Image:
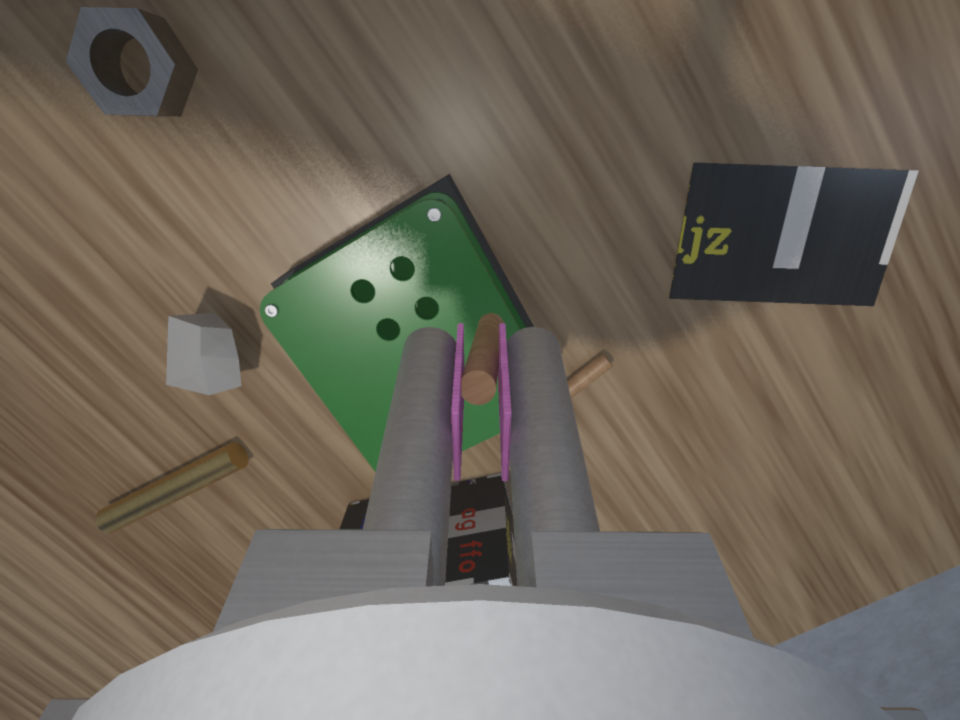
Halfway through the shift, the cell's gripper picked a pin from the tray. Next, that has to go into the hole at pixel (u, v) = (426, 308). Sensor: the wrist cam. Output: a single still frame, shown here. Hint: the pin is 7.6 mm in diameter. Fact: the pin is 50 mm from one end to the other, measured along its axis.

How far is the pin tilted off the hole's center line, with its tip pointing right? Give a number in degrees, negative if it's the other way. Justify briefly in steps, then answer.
Tip at [491, 325]
50 mm back along its center line: [477, 387]
If it were straight, that would be at [494, 404]
The difference has a component of 19.6 px left
At about 4.79 px/mm, that's 19.6 / 4.79 = 4.1 mm
Its back end leans asin(4.1 / 50) = 5° that way, so its tip points right
Answer: 5
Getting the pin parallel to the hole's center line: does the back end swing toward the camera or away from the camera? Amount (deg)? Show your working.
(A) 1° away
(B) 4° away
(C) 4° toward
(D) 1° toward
If it were straight, the pin would be seen about 19° from end-on
It's seen about 15° from end-on
Its back end leans 19 - 15 = 4° toward the camera, so its tip points away from the camera
Answer: B
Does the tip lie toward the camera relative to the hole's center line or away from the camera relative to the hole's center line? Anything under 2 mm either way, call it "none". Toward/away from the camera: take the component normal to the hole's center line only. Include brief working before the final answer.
Tip at [491, 325], hole at [426, 308]
Gap along the axis ≈ 27.1 mm
Pushed straight in, it lands at [489, 299]
Its miss has a component of 17.6 px toward the camera
Scale that way ≈ 2.82 px/mm
Offset = 17.6 / 2.82 = 6.2 mm
Answer: toward
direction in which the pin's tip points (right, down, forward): [0.09, -0.31, 0.95]
